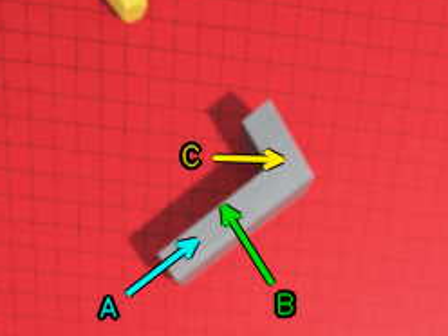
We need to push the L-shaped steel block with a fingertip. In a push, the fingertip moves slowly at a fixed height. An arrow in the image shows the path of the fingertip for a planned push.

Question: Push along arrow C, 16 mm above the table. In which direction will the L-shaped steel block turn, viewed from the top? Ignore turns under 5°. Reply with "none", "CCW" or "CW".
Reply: CW
